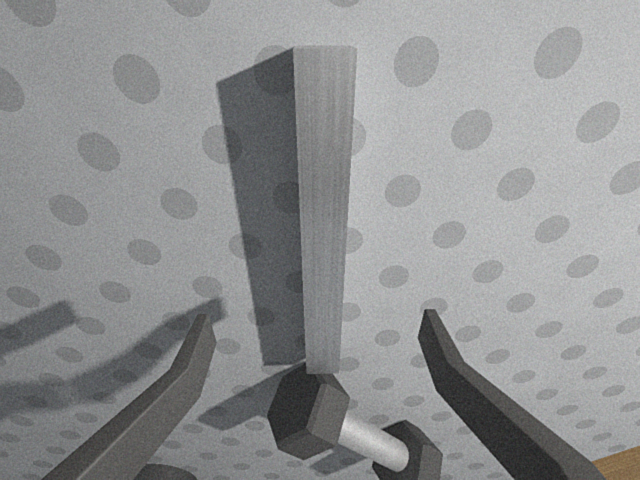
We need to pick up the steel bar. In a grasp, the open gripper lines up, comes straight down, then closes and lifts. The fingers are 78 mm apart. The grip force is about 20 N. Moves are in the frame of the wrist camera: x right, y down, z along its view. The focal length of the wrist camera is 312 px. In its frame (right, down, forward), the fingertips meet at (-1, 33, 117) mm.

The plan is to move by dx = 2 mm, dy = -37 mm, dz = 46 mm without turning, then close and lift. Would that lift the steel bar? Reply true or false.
true

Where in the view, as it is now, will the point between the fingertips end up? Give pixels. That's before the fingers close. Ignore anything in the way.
(322, 231)
